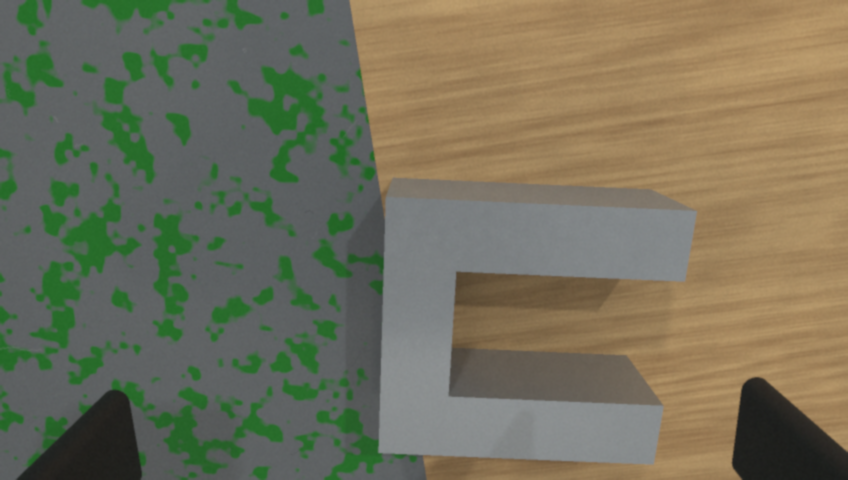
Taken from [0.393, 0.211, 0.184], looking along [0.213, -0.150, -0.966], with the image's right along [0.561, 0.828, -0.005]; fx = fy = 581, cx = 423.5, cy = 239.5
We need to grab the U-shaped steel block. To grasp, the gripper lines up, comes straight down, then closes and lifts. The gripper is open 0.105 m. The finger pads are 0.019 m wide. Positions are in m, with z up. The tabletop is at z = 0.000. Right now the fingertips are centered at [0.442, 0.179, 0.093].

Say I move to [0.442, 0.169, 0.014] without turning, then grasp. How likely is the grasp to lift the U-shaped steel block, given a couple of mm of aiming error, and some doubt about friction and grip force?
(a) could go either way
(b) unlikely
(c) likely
c

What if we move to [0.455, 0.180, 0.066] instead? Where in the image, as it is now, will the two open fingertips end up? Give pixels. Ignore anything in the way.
[233, 402] and [696, 393]
